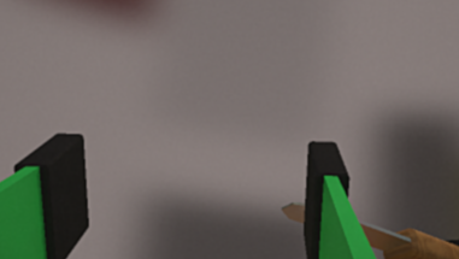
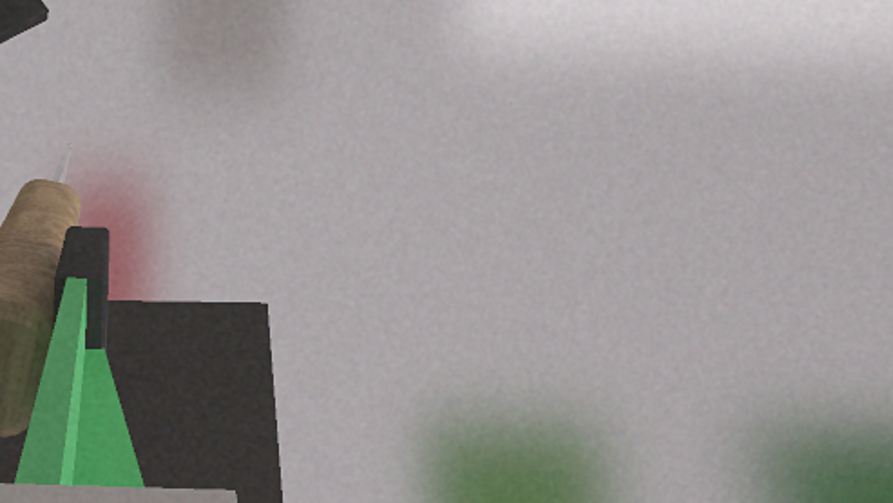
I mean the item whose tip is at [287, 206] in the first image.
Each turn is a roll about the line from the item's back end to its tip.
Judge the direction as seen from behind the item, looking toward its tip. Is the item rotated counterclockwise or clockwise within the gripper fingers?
clockwise

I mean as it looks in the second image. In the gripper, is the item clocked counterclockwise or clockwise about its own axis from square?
clockwise
